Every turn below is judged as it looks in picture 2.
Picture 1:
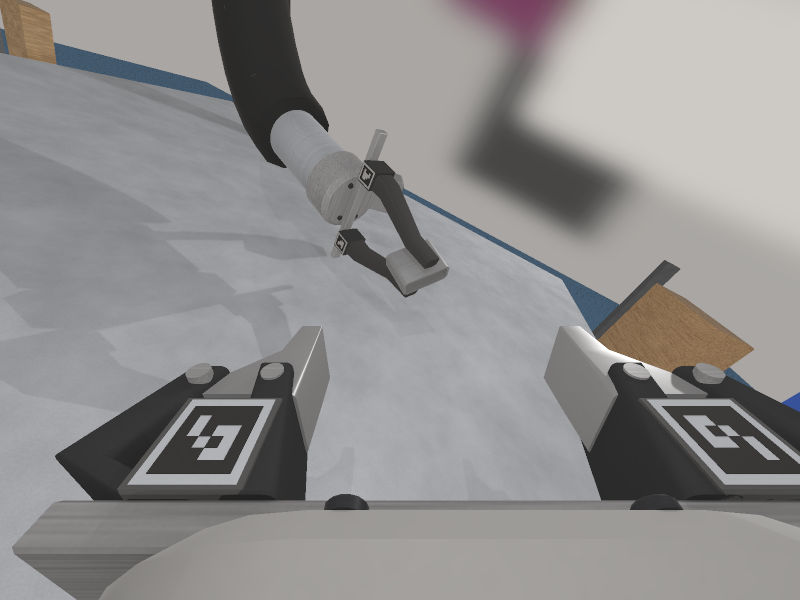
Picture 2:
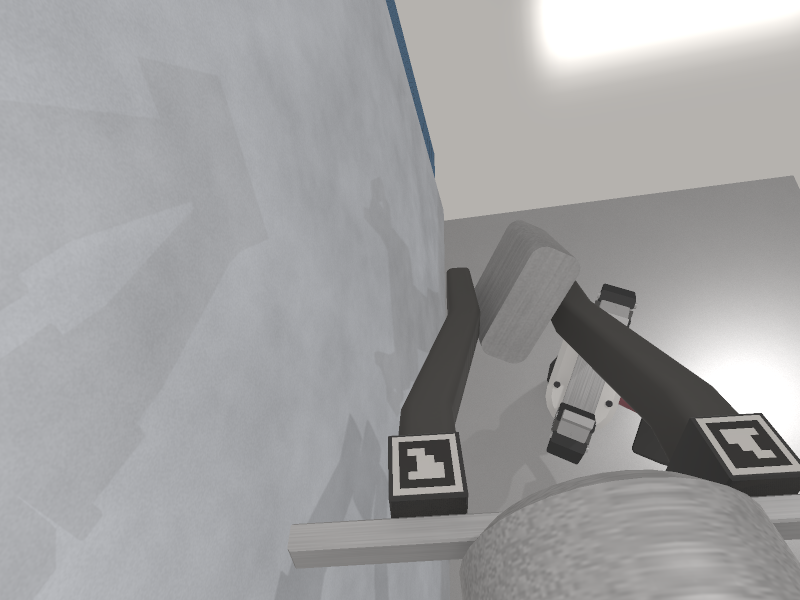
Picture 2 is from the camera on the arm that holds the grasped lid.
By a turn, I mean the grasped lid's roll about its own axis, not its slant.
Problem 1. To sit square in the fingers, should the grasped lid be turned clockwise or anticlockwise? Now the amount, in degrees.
Anticlockwise, 27 degrees

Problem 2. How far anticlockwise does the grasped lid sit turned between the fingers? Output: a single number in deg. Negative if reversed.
-27
